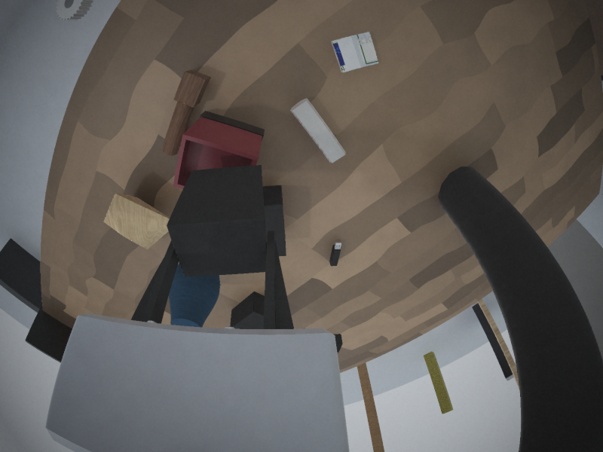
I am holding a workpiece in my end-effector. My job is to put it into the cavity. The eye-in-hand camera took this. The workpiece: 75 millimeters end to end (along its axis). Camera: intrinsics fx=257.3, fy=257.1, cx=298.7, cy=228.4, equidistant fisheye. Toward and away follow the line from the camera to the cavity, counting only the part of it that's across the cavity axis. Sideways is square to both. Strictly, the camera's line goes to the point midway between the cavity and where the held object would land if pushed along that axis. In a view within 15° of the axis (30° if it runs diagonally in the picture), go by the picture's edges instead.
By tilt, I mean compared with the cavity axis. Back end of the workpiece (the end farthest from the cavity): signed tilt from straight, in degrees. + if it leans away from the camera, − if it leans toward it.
-4°
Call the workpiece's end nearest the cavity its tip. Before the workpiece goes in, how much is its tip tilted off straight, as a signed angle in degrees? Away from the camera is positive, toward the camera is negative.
+4°
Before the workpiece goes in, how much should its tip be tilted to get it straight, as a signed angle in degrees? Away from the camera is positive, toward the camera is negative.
-4°
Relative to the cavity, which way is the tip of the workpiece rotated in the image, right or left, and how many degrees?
Left, 3 degrees
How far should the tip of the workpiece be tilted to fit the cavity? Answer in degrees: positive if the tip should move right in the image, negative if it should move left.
+3°
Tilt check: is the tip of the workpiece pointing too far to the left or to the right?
left
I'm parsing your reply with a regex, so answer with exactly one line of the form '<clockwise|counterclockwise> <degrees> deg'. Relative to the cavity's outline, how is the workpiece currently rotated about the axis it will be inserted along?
counterclockwise 22 deg
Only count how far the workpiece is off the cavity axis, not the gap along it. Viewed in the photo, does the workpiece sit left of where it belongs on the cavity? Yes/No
No
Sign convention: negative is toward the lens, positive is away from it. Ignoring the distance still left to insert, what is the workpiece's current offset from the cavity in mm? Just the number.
7.8
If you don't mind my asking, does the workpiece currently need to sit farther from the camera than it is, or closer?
closer
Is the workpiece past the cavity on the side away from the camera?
Yes
